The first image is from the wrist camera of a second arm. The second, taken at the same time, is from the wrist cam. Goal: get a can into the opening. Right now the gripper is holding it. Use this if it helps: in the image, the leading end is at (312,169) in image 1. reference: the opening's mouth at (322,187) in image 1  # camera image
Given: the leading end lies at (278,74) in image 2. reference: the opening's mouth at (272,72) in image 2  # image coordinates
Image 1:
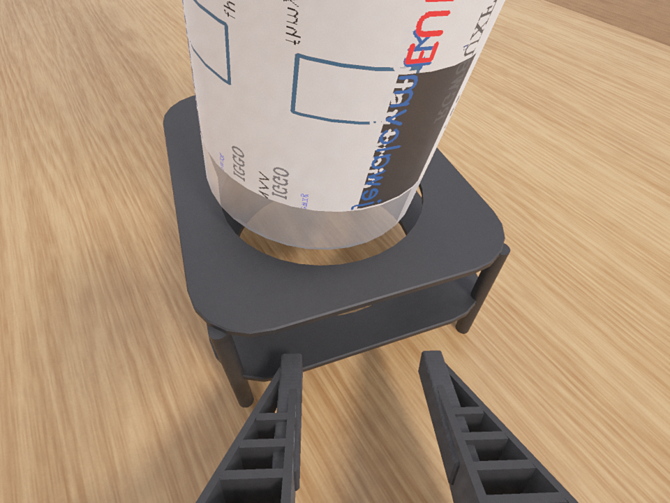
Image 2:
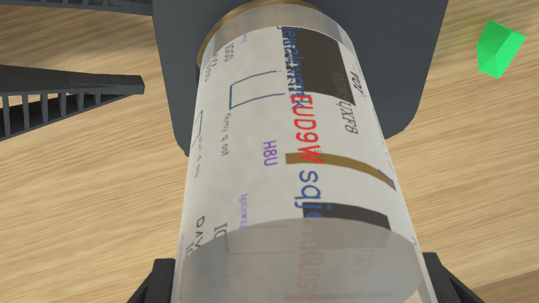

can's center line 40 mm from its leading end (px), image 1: (332,41)
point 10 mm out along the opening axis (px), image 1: (322,162)
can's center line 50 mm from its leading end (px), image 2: (287,165)
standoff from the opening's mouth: 6.7 mm
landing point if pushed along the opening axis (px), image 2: (275,66)
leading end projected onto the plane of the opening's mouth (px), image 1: (313,186)

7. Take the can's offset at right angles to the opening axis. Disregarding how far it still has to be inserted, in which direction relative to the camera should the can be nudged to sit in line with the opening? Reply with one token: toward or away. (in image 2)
away

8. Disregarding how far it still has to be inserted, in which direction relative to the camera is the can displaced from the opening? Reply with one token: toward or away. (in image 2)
toward

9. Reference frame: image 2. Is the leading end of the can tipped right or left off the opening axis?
right

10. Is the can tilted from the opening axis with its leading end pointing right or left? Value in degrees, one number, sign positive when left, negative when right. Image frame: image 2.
-10

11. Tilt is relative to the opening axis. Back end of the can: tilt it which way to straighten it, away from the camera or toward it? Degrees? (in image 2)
Toward the camera, 3°

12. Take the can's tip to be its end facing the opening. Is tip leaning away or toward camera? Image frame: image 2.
toward
